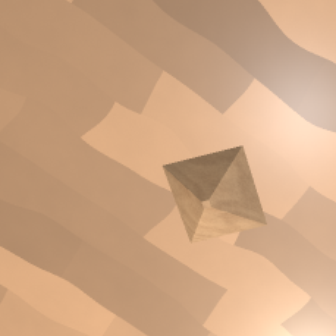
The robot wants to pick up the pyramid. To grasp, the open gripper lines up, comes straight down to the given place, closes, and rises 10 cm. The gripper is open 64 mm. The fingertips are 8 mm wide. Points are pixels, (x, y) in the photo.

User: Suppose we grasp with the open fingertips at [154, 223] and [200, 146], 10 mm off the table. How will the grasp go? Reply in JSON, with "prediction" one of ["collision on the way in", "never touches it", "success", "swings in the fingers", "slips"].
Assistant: {"prediction": "slips"}
